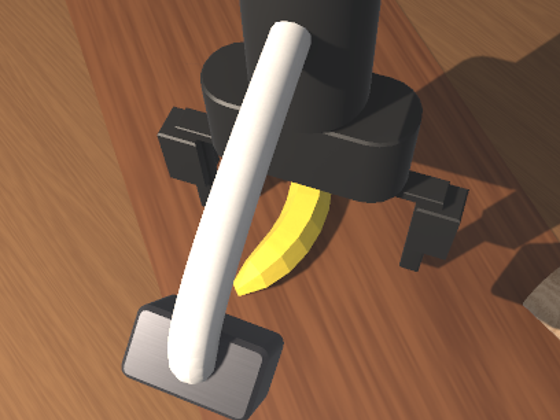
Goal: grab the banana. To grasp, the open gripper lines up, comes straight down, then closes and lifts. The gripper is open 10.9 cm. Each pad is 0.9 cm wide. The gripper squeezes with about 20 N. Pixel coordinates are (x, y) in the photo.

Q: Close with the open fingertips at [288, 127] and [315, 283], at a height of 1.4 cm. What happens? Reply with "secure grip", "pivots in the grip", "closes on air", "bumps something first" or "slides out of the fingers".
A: slides out of the fingers
